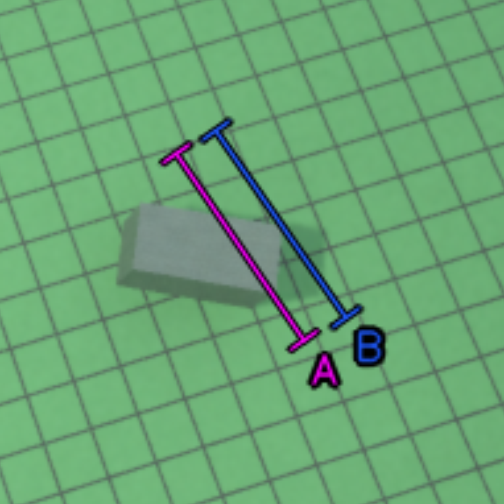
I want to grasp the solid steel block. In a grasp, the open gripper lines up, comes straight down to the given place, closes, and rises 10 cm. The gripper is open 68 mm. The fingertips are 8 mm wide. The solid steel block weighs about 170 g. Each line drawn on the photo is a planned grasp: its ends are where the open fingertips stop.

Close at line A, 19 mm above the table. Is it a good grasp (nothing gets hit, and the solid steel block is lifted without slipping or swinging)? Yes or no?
Yes
